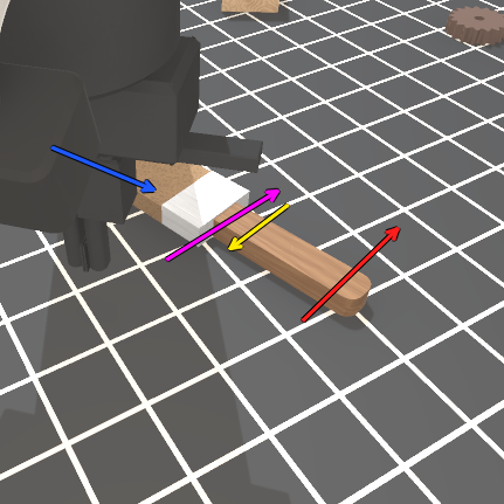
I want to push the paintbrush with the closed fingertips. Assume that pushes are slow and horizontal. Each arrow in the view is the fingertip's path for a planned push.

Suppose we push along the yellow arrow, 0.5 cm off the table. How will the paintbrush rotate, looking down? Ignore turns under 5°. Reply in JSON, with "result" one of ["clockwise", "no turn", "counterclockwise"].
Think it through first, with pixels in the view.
The push goes from [287, 205] to [230, 248].
In the view, it goes mostly left.
The center of mass is at [215, 213].
The push's line passes below the center of mass.
Pushing left, below the center of mass, turns it clockwise.
Answer: {"result": "clockwise"}
